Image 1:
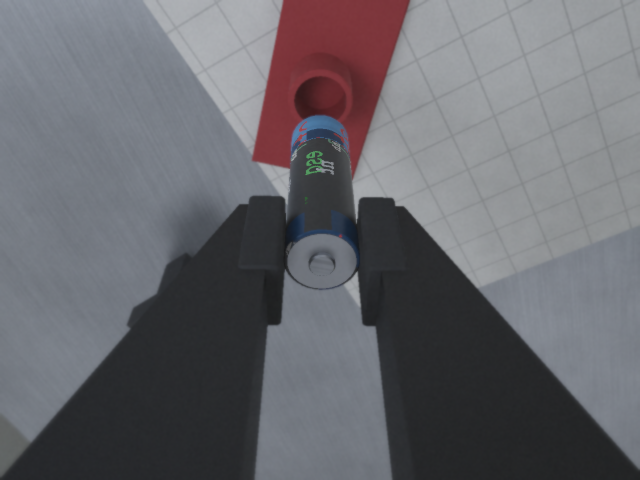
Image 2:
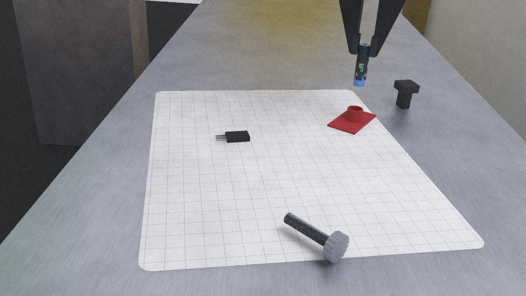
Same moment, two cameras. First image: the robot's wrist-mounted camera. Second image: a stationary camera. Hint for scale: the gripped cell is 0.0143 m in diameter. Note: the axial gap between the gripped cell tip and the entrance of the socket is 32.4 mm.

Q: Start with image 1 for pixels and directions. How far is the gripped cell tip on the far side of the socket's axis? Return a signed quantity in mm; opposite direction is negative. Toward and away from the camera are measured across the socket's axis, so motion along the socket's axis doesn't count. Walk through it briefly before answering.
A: Image 1: tip at (319, 140), socket at (320, 101)
Image 2: tip at (359, 84), socket at (355, 108)
Let g be the gap along the axis, d the offset away from image 1's camera, and s the offset to the right in image 1
s ≈ -0.1 mm
In image 1 it looks 9.7 mm out along the axis: 0.39 g + 0.92 d = 9.7
In image 2 it looks 28.7 mm out along the axis: 0.93 g + 0.38 d + 0.05 s = 28.7
Solving: g = 32.1 mm, d = -3.1 mm
=> -3.1
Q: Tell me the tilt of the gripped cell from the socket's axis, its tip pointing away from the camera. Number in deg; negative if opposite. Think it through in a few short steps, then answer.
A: If it were straight, the gripped cell would be seen about 27° from end-on
It's seen about 26° from end-on
Its back end leans 27 - 26 = 1° closer to the camera, so its tip points farther from the camera
=> +1
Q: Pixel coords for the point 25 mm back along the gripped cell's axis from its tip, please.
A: (320, 191)
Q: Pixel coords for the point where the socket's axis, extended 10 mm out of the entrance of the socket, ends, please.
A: (320, 115)
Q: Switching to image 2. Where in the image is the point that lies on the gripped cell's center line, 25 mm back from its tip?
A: (361, 65)
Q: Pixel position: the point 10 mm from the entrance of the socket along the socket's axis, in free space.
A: (356, 101)
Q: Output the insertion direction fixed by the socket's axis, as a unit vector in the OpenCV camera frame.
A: [-0.05, 0.88, 0.47]
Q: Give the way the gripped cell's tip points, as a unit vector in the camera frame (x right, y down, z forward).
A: [-0.04, 0.88, 0.48]
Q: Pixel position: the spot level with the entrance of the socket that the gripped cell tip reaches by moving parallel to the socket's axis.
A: (355, 109)
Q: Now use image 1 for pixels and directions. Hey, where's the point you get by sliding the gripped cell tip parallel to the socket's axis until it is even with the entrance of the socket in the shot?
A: (320, 91)
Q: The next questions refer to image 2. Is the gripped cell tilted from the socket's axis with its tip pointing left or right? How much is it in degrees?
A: 1° right
